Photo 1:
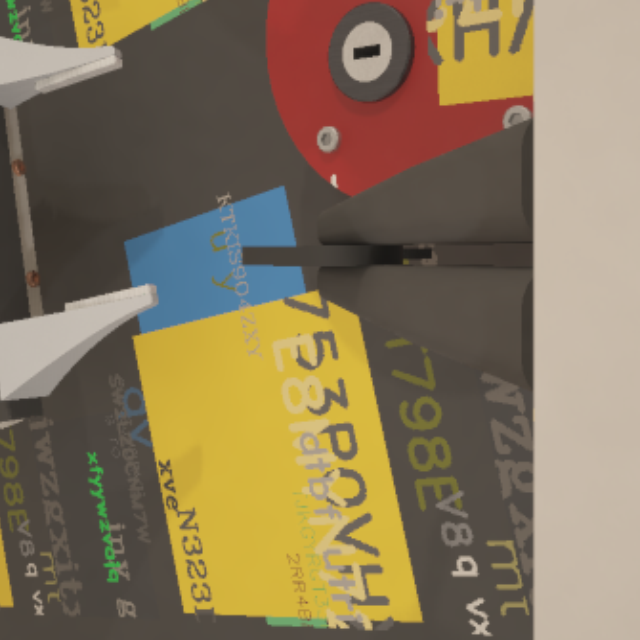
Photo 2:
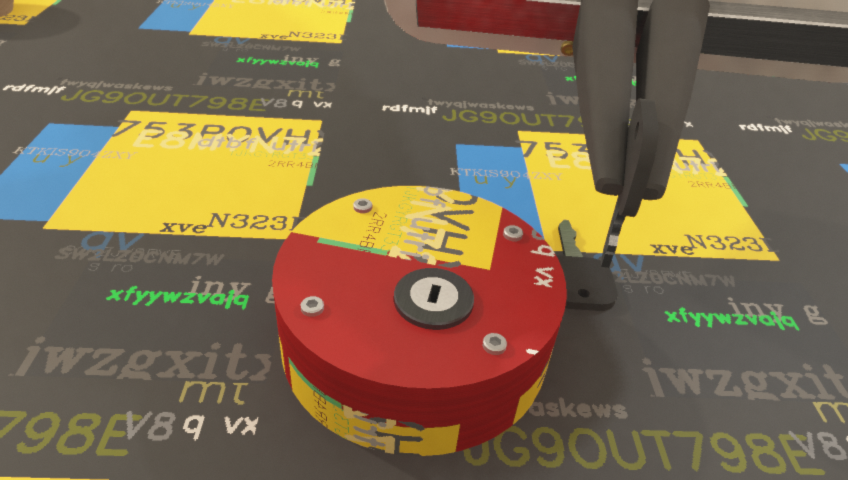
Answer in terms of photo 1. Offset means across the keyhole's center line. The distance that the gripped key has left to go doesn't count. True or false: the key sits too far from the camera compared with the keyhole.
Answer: False
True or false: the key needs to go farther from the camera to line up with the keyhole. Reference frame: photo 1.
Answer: True
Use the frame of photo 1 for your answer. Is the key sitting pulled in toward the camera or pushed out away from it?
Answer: Pulled in toward the camera, 22.5 mm.
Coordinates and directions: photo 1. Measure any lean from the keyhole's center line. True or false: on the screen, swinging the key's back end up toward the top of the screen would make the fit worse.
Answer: True
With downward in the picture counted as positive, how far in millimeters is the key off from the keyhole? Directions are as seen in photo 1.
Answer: +38.9 mm
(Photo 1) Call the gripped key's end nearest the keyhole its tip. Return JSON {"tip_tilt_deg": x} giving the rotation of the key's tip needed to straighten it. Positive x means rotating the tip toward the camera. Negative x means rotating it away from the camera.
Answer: {"tip_tilt_deg": -2}
